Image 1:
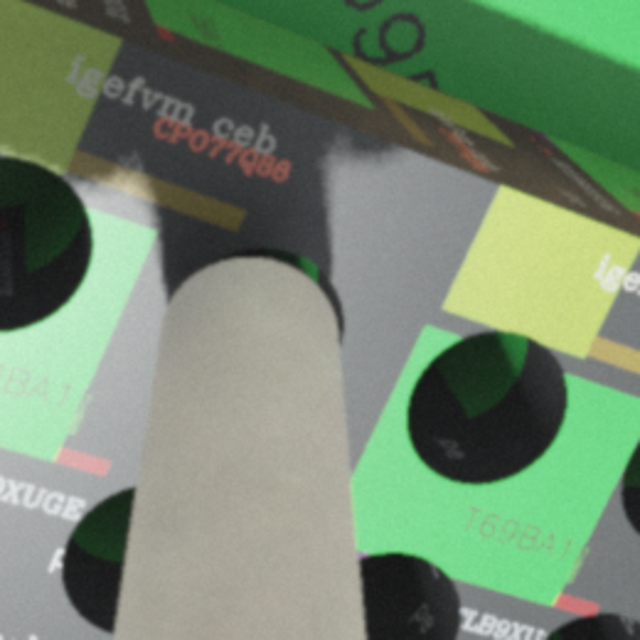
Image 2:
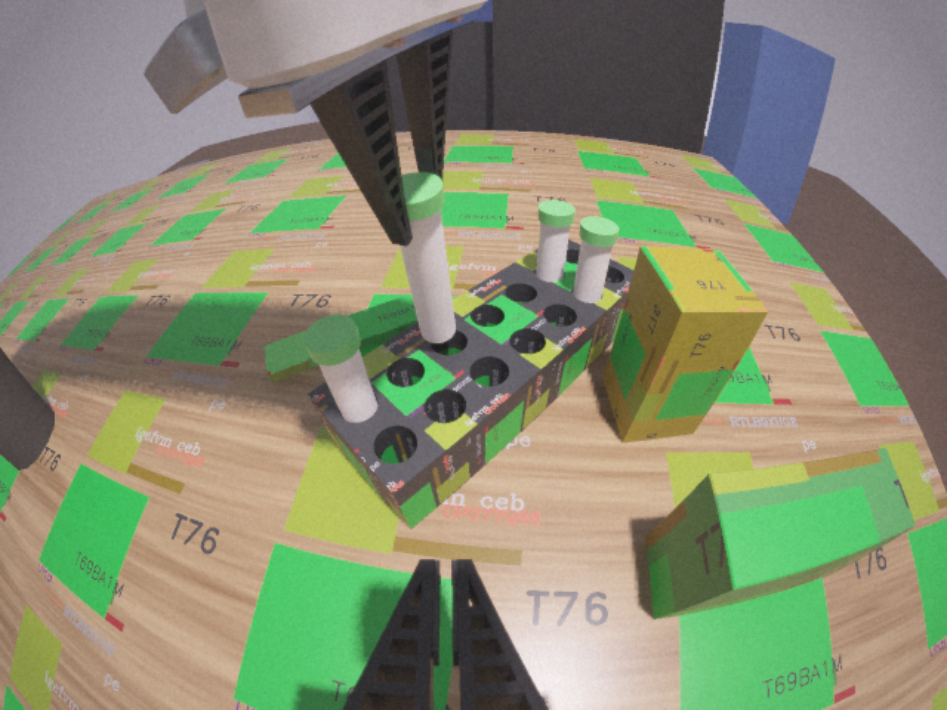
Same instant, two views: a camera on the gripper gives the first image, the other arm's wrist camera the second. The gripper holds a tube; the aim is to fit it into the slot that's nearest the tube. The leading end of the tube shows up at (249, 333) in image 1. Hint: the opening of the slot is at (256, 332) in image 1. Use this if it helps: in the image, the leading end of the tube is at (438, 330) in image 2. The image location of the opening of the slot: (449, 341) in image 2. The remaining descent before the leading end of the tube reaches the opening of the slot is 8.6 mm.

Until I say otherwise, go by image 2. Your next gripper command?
Tilt the tube's rear end 2° to the right and 10° away from the viewer, pivoting on its tip. Move the tube 4.5 mm to the right. Then push it straight in.
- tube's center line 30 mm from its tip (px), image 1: (243, 524)
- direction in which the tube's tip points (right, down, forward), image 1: [-0.05, -0.30, 0.95]
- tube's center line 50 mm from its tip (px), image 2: (423, 251)
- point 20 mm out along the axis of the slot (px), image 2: (446, 310)
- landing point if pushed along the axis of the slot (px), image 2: (439, 342)
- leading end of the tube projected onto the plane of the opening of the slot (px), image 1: (236, 297)
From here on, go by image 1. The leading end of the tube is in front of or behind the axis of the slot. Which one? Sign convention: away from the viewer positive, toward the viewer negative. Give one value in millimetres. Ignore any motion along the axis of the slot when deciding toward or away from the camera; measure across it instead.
-4.5
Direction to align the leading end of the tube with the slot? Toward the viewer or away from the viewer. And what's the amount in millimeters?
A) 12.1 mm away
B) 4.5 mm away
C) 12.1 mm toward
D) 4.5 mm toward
B
